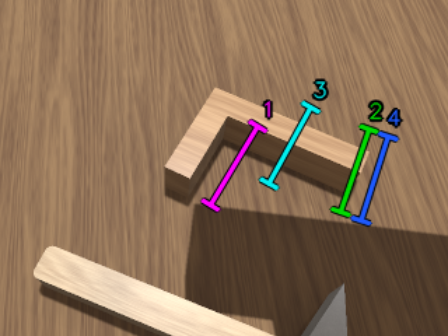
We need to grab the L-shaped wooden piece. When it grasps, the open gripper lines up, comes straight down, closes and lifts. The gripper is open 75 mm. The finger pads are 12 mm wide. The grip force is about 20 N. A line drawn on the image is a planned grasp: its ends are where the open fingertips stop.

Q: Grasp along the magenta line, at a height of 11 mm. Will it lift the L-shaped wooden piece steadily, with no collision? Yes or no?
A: No
